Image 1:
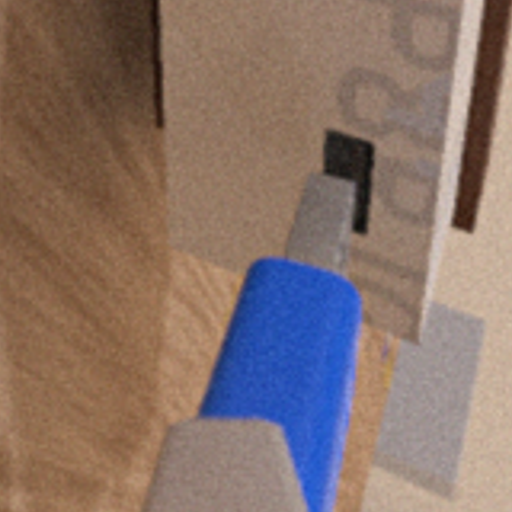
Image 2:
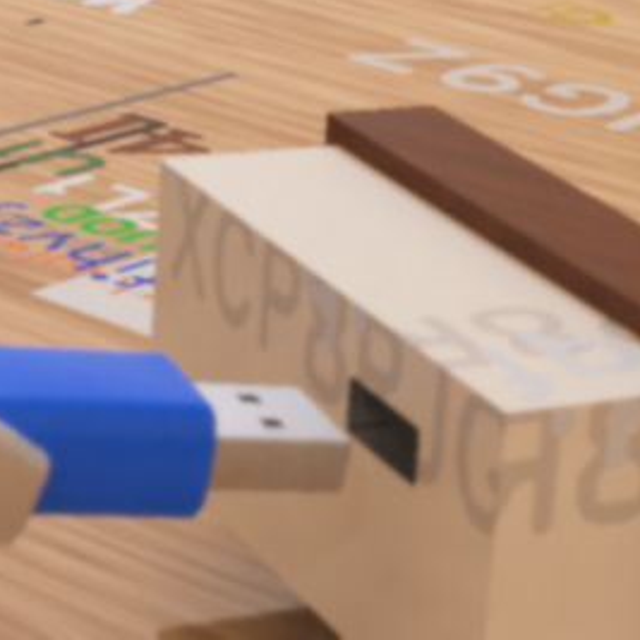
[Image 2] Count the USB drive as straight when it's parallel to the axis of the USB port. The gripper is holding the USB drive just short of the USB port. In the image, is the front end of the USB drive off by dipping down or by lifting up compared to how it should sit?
down
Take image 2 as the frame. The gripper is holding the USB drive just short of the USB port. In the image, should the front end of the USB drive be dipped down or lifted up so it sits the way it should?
up
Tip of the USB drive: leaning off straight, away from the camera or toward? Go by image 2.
Toward
